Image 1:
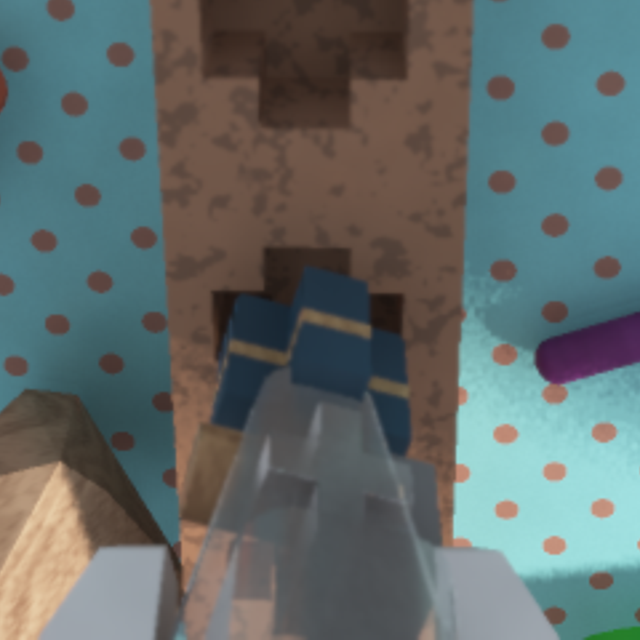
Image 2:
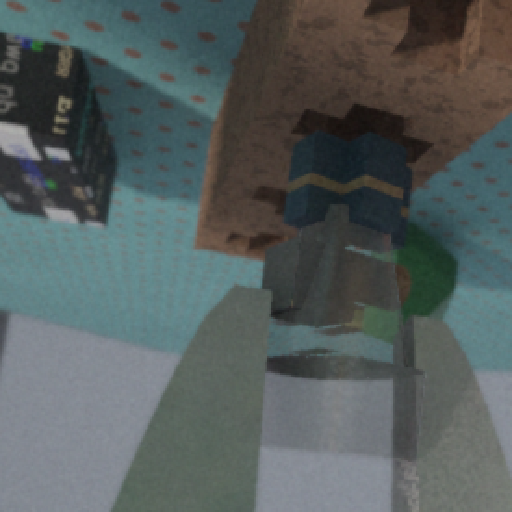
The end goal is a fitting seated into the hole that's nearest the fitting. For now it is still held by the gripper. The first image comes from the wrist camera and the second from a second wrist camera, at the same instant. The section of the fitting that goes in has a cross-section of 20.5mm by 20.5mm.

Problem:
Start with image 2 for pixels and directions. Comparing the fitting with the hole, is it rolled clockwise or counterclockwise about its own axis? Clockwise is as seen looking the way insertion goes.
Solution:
Clockwise
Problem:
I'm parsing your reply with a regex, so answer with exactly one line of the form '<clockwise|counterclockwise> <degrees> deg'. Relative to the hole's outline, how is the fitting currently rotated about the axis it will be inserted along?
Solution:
clockwise 16 deg
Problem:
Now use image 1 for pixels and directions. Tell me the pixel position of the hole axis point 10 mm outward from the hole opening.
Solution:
(304, 392)
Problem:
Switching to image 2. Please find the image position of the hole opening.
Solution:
(362, 138)
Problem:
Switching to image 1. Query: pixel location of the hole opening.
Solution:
(307, 328)
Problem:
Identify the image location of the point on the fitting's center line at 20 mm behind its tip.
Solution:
(307, 485)
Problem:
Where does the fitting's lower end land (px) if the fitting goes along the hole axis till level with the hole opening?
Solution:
(313, 320)
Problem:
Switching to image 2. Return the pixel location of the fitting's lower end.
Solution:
(354, 155)
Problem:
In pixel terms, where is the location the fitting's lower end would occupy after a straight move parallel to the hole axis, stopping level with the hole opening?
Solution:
(356, 139)
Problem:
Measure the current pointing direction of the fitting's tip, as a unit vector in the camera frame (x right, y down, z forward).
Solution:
[0.10, -0.98, 0.17]
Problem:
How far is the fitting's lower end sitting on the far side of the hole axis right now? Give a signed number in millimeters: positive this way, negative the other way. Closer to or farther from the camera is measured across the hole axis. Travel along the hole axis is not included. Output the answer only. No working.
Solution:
1
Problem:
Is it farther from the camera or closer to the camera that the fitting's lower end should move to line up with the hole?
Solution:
Closer
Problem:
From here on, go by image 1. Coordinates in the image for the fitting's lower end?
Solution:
(312, 338)
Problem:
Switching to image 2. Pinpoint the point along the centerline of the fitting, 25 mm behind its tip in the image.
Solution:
(338, 292)
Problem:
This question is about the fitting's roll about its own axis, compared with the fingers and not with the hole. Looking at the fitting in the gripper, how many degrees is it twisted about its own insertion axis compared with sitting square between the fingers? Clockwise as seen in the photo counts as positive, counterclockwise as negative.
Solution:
18°
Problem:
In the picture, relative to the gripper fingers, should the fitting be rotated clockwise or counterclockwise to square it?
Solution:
It should be rotated counterclockwise.
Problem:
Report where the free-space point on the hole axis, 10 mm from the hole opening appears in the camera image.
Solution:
(356, 192)
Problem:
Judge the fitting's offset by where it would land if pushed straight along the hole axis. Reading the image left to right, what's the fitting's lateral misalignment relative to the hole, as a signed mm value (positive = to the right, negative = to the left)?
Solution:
-1 mm
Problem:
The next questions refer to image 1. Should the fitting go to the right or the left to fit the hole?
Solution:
It should go to the left.
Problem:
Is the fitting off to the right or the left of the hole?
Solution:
It's off to the right.
